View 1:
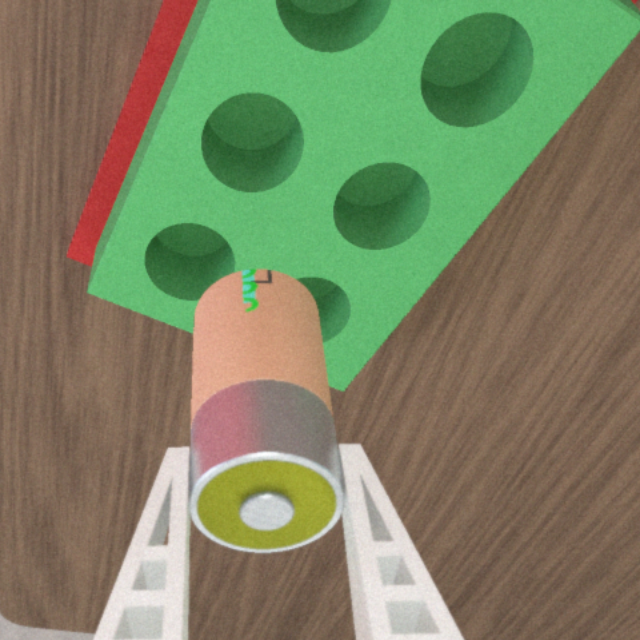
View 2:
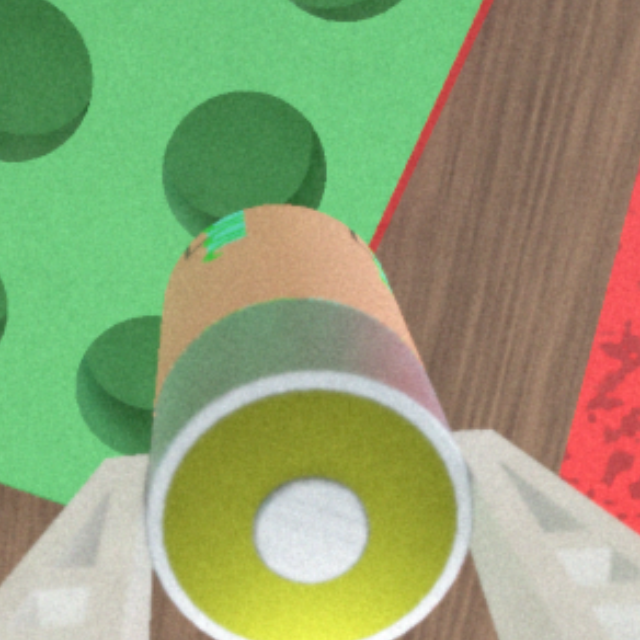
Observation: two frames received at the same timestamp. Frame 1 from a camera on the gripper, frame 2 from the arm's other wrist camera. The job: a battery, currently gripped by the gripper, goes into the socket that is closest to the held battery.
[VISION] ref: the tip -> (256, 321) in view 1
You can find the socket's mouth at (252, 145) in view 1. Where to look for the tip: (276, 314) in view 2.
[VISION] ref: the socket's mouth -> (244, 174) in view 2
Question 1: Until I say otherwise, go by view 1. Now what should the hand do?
It's lined up and straight, so push it straight in.
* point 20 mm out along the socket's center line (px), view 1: (253, 184)
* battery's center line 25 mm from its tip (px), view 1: (260, 404)
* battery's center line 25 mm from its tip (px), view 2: (290, 401)
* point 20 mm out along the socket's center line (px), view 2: (251, 202)
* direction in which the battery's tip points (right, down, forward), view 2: [-0.03, -0.39, 0.92]
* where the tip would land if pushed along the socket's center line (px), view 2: (243, 175)
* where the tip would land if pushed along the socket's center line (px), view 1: (253, 144)
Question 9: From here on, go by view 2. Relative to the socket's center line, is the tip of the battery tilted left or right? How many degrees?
1.3 degrees right
